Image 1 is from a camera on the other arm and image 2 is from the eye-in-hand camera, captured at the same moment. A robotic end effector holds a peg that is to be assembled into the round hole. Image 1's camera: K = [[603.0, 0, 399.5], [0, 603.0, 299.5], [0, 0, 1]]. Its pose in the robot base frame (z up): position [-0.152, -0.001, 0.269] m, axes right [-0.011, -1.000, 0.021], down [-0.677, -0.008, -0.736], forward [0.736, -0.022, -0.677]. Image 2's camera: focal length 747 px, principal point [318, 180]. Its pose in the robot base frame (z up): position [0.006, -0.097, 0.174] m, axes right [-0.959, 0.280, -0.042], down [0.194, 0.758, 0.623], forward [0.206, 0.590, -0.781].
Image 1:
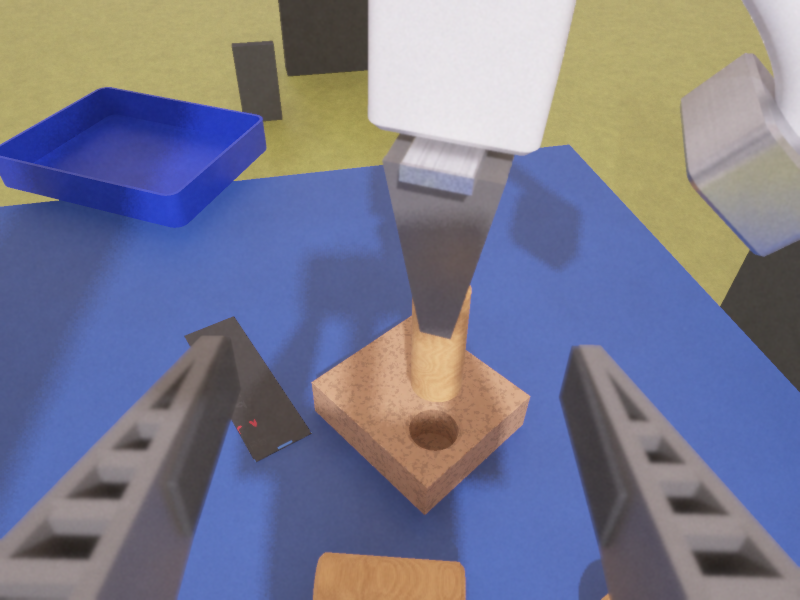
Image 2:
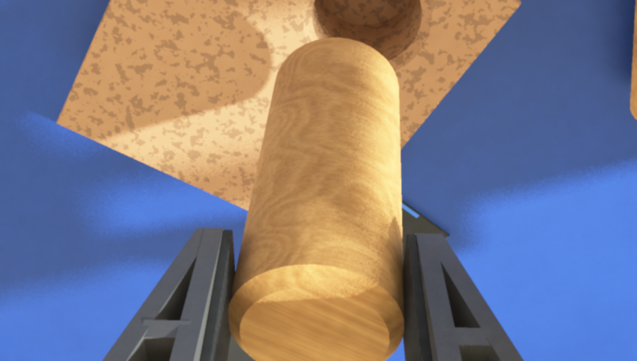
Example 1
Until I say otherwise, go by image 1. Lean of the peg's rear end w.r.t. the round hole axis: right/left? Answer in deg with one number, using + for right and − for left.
-1
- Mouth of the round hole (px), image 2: [366, 21]
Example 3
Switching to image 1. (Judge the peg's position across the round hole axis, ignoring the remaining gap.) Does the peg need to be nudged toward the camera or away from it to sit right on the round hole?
Toward it
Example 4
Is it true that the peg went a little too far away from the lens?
Yes
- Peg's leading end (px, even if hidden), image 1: [436, 385]
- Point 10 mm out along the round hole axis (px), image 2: [367, 43]
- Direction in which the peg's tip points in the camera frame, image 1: [0.00, 0.76, 0.65]
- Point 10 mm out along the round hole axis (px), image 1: [435, 414]
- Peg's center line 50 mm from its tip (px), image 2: [319, 278]
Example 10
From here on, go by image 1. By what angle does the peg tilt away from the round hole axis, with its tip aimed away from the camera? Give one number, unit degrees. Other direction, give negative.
-2
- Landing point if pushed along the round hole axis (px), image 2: [339, 28]
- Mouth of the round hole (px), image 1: [434, 427]
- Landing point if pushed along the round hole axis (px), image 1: [433, 416]
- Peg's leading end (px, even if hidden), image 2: [336, 87]
